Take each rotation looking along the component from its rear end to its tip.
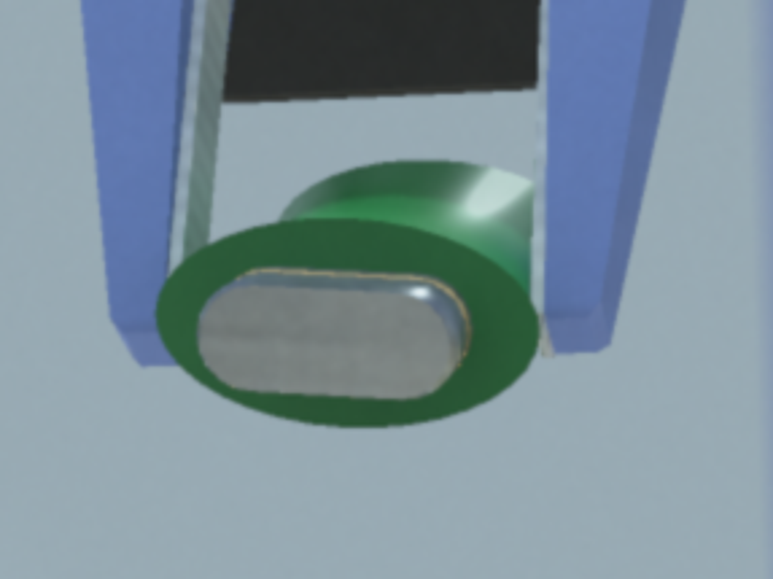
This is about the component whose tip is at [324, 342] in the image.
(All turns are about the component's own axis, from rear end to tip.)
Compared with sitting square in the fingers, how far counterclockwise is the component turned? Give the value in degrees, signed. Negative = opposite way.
5
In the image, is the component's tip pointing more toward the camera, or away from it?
toward
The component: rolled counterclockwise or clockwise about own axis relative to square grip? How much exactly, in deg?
5° counterclockwise
